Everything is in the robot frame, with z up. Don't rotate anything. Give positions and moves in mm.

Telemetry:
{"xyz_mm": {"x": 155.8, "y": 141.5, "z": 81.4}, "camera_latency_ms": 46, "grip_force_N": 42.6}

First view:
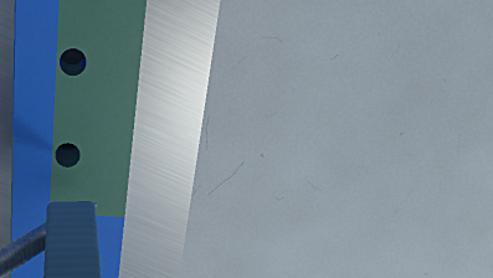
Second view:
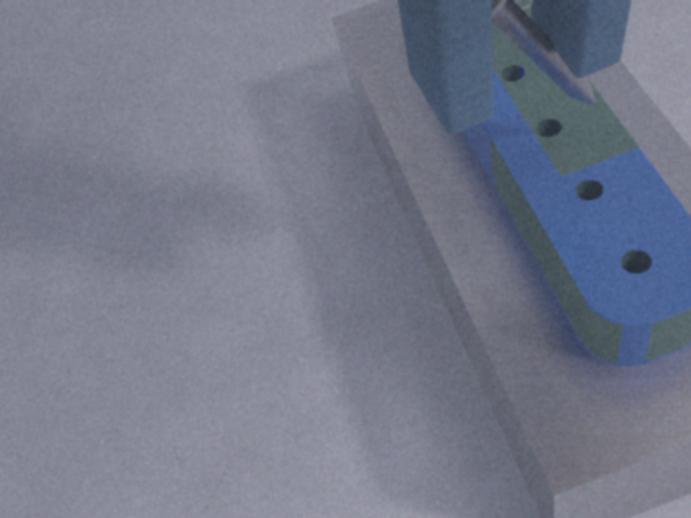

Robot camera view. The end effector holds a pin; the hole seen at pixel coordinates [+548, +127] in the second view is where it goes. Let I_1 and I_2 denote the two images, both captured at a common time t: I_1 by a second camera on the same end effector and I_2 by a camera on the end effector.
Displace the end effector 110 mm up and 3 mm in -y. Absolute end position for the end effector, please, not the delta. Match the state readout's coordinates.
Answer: {"x": 155.8, "y": 138.5, "z": 191.4}
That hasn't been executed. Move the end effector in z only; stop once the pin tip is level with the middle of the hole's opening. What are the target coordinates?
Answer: {"x": 155.8, "y": 141.5, "z": 71.5}
